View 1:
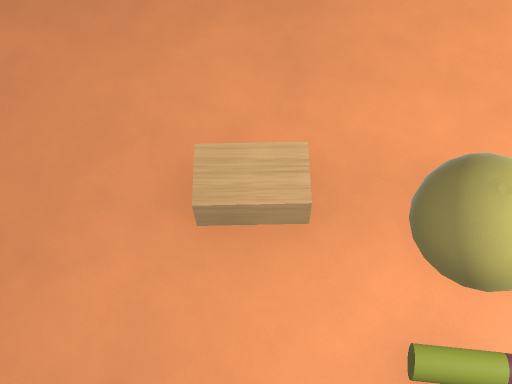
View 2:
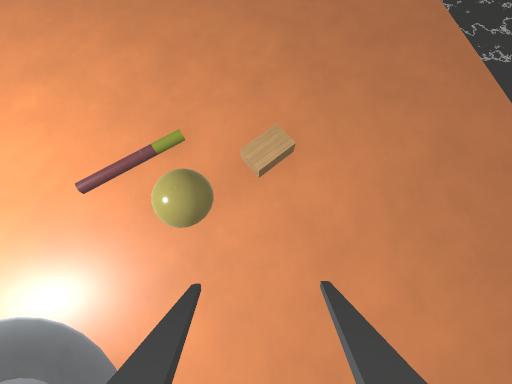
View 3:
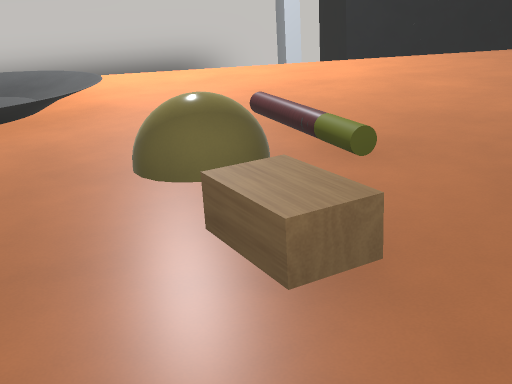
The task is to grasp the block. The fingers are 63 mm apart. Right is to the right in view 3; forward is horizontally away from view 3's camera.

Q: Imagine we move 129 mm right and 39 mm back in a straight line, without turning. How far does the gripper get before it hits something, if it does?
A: All the way
